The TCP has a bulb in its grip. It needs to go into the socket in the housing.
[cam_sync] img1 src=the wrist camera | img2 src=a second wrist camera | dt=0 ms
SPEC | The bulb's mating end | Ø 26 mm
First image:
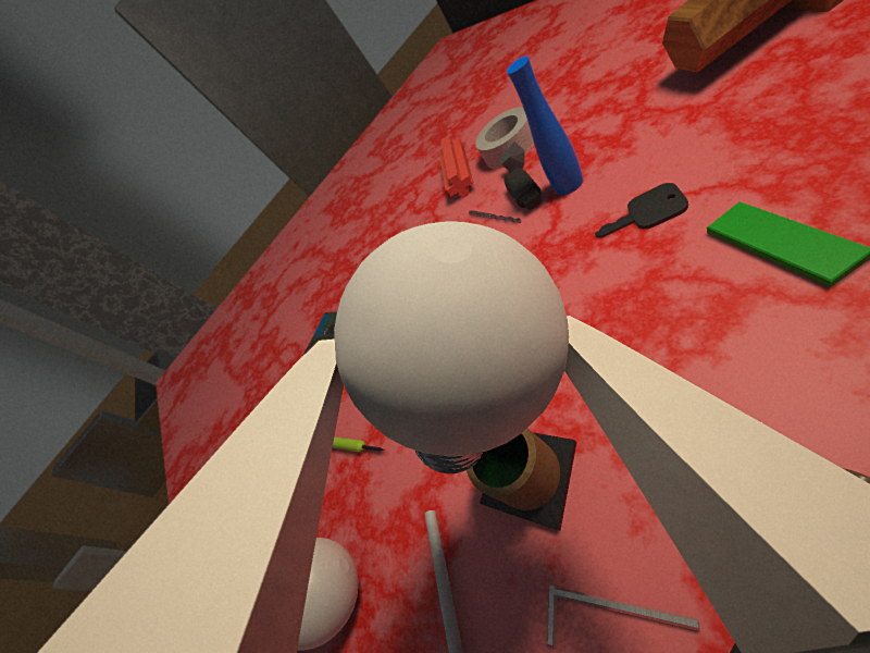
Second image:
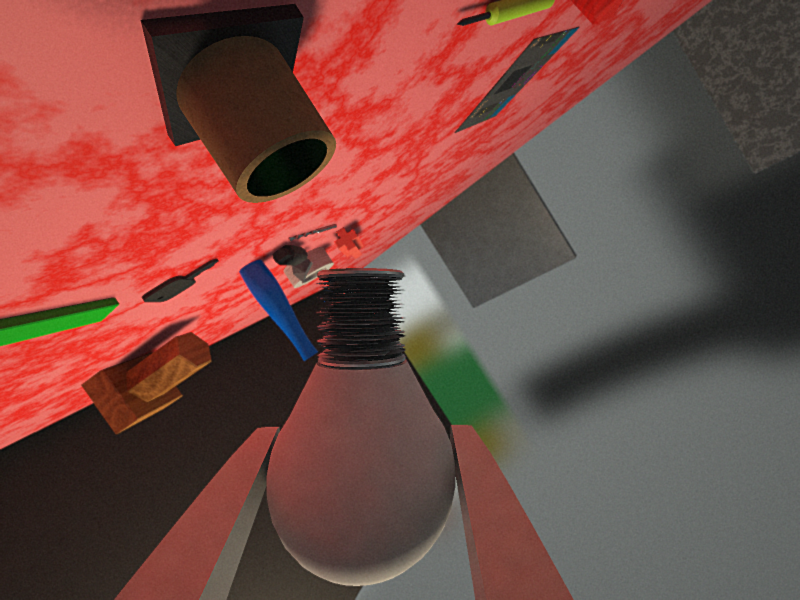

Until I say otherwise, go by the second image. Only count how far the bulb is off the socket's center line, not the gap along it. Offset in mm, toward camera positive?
5.4 mm

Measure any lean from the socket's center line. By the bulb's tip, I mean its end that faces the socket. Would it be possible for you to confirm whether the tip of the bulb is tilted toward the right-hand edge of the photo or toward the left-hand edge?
It is tilted toward the right-hand edge.

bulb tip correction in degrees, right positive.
-32

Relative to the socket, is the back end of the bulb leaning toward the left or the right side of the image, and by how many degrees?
Toward the left side, 32 degrees
